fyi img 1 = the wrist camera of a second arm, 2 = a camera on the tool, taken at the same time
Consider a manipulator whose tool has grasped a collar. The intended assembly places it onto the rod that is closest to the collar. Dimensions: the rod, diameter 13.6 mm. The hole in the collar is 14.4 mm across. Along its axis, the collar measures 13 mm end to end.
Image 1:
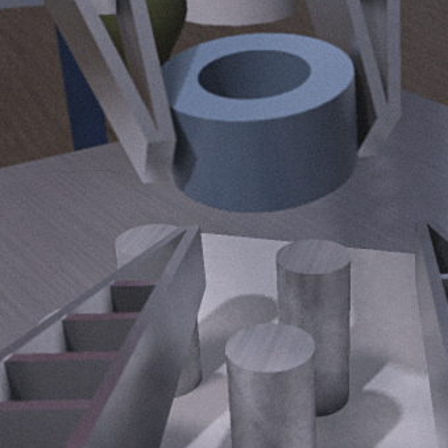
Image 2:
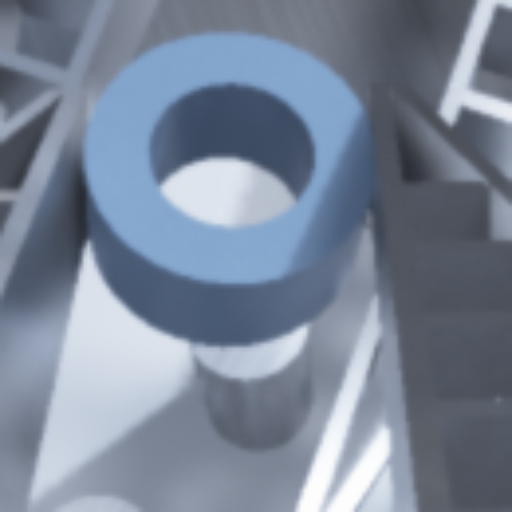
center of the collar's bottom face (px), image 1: [265, 162]
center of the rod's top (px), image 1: [270, 346]
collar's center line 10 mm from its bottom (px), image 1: [257, 95]
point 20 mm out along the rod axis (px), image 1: [265, 228]
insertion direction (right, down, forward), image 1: [-0.04, 0.86, 0.51]
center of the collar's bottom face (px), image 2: [225, 225]
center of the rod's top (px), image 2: [246, 319]
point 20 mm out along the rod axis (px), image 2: [236, 255]
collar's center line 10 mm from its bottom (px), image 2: [230, 170]
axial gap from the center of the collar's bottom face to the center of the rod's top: 29.7 mm
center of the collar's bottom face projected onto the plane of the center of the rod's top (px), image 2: [242, 325]
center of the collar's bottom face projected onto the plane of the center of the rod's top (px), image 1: [272, 343]
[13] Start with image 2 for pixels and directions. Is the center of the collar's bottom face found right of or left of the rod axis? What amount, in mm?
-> left, 0.6 mm
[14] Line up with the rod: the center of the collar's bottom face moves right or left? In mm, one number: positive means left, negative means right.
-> -0.6
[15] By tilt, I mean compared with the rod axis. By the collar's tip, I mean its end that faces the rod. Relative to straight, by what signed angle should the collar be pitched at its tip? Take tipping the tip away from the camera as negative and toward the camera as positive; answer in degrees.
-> -6°
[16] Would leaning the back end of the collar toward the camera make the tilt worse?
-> No
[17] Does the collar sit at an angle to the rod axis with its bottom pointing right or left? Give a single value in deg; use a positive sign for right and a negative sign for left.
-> -7
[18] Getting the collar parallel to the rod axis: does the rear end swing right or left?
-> left
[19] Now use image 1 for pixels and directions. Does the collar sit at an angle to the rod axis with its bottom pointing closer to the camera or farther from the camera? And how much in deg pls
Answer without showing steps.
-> farther, 8°
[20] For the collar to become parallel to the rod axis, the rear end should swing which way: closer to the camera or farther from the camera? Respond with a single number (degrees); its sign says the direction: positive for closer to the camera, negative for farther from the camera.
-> -8
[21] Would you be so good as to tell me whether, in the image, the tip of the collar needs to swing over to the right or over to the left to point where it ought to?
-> It needs to swing 4° over to the left.
